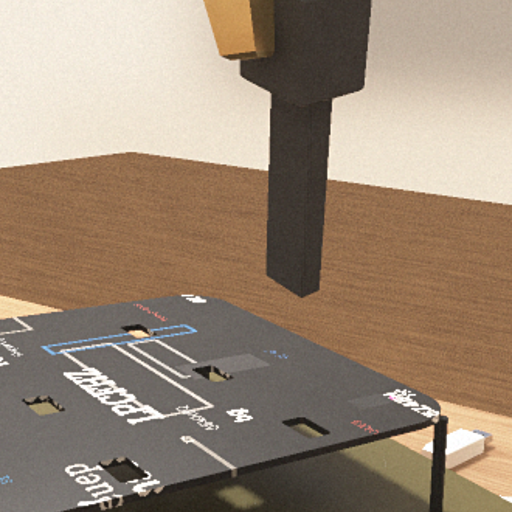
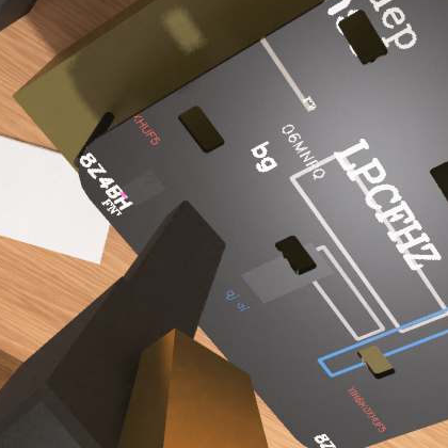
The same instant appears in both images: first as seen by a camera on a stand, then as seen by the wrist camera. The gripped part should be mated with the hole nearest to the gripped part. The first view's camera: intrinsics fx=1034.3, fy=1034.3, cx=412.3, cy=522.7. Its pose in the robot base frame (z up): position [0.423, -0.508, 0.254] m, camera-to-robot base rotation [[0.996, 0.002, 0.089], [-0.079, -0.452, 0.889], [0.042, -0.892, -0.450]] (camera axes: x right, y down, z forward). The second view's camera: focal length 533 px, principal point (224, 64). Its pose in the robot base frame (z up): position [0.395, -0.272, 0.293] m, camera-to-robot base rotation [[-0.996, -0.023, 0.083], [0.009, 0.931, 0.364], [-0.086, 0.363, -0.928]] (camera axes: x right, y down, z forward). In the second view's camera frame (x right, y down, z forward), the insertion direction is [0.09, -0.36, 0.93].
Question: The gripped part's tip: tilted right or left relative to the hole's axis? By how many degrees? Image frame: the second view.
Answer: 7 deg right
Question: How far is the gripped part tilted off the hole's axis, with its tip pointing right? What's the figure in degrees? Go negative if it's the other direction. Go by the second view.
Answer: 7
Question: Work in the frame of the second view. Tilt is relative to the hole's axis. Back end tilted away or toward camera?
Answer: toward
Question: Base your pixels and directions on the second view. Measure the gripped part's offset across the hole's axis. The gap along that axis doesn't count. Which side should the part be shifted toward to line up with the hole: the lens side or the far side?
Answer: the lens side
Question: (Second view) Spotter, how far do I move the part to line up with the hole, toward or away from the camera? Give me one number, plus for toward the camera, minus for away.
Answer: +5.7 mm
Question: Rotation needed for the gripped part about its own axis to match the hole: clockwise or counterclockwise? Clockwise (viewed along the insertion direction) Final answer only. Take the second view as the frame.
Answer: Clockwise
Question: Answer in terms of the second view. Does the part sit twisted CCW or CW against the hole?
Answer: It sits twisted 11° CCW.
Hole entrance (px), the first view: (305, 427)
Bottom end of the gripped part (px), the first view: (292, 283)
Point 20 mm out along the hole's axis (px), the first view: (305, 370)
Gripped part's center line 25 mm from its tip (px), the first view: (295, 211)
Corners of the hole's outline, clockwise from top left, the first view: (279, 421), (302, 416), (332, 433), (309, 438)
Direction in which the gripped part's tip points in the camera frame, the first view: [-0.12, 0.71, 0.69]
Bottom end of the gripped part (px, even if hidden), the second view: (196, 230)
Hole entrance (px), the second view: (201, 129)
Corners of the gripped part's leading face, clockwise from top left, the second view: (167, 217), (186, 200), (225, 244), (206, 260)
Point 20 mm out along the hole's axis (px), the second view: (193, 159)
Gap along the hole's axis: 47.0 mm
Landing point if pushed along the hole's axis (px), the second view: (213, 146)
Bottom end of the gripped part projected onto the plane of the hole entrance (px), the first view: (293, 419)
